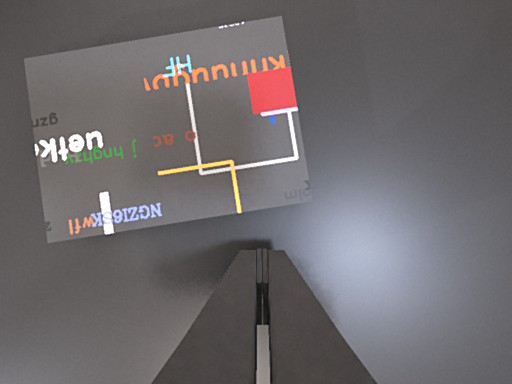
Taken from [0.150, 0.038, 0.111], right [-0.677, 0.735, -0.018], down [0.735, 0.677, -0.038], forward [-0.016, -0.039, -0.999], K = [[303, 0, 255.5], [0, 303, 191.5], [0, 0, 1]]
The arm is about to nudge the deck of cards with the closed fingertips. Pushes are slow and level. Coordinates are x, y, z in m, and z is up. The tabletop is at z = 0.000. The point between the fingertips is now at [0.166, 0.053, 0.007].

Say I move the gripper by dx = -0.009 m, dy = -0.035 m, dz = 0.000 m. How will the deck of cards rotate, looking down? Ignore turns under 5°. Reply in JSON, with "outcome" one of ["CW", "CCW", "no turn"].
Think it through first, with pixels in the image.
The push goes from [262, 268] to [204, 178].
In the image, it goes mostly up.
The center of mass is at [173, 134].
The push's line passes through the center of mass.
Pushing up, through the center of mass, slides it with almost no turn.
Answer: {"outcome": "no turn"}
